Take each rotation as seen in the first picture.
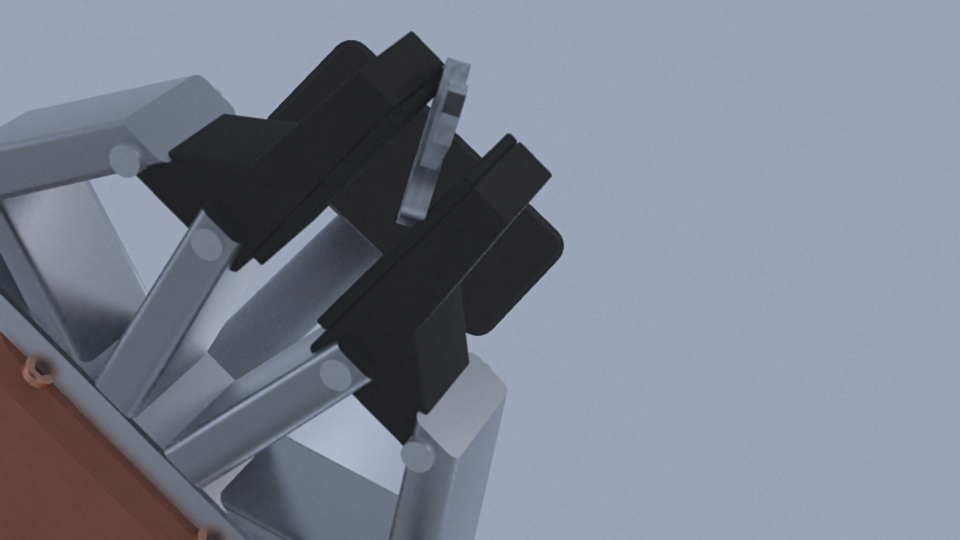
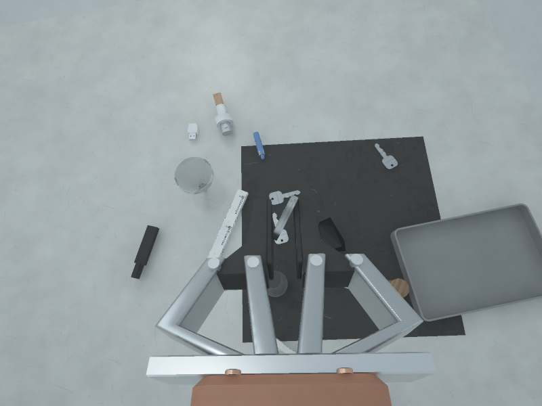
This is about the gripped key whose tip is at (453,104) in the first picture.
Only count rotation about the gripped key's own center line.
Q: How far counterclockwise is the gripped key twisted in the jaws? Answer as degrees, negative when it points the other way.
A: +29
